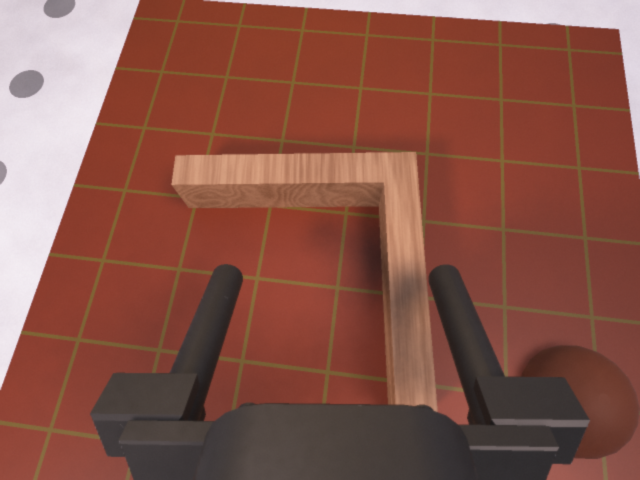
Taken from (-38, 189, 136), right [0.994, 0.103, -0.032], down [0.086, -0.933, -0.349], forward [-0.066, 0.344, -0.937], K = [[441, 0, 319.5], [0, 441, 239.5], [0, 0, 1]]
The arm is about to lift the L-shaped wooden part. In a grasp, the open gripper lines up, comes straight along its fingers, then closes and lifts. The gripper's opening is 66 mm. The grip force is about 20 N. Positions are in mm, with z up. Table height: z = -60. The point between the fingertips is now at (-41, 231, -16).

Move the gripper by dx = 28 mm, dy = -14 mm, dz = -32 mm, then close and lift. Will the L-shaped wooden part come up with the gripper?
Yes.

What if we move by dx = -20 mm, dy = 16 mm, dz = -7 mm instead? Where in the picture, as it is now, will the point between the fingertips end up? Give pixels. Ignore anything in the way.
(286, 238)

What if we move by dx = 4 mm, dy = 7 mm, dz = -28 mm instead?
(346, 279)

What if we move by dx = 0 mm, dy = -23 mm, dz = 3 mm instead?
(328, 340)

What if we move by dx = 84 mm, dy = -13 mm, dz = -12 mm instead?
(565, 342)

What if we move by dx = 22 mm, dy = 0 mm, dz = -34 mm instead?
(385, 303)
